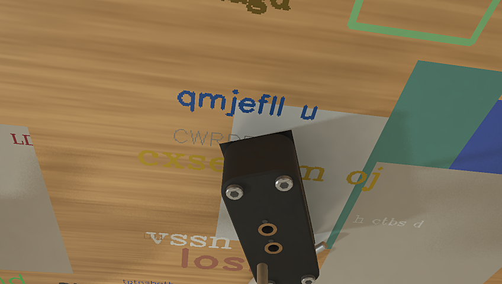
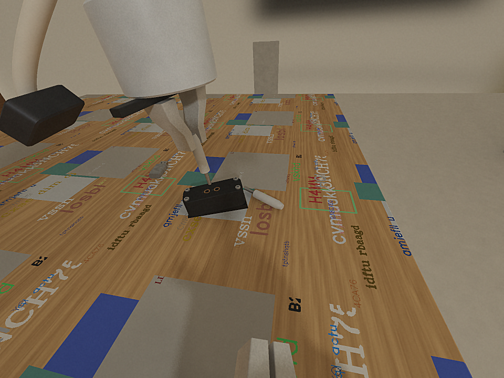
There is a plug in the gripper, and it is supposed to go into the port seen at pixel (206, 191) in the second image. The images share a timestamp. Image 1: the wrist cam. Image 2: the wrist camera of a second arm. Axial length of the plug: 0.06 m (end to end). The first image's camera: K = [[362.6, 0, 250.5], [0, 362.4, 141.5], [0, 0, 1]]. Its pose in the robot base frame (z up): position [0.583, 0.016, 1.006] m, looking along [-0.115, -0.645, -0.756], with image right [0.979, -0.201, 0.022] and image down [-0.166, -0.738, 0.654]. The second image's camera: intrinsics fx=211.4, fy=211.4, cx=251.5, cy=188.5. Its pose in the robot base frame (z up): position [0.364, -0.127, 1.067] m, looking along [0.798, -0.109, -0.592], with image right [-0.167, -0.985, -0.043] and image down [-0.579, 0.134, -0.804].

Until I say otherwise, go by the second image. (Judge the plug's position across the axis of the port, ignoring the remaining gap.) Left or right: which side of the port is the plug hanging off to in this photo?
right
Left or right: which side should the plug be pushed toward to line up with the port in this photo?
left
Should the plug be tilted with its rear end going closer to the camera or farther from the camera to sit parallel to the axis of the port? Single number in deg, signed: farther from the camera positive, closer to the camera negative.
0
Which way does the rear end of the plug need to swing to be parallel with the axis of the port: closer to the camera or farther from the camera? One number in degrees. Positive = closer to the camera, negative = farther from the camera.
0
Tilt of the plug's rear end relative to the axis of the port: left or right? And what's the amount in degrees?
2 degrees left
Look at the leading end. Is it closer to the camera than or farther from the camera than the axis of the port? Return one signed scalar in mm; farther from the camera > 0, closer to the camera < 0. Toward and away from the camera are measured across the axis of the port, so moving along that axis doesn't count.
-4.6
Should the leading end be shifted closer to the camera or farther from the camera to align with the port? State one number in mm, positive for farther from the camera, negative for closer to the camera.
4.6
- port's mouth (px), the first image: (267, 229)
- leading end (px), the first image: (262, 265)
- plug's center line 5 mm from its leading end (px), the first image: (262, 276)
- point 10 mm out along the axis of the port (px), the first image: (268, 250)
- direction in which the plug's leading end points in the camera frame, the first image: [0.01, -0.56, 0.83]
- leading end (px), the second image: (210, 184)
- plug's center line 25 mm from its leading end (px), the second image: (203, 165)
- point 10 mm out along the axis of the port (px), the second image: (204, 184)
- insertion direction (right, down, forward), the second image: [0.13, 0.79, 0.60]
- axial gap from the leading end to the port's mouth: 11.1 mm
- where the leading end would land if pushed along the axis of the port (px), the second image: (212, 191)
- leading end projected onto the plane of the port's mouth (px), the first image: (261, 241)
